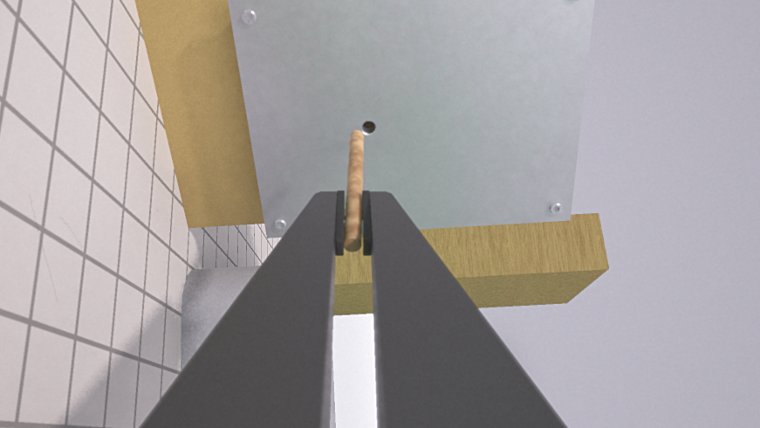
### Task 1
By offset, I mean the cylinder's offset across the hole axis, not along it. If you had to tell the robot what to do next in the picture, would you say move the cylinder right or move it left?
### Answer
I'd say move it right.
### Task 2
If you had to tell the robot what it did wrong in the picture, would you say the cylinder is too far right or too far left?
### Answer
I'd say it's too far left.
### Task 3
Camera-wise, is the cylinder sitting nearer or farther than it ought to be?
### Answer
nearer
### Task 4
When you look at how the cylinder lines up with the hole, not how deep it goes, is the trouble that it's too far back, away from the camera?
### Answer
No
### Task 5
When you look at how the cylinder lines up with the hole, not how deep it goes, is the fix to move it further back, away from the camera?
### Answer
Yes
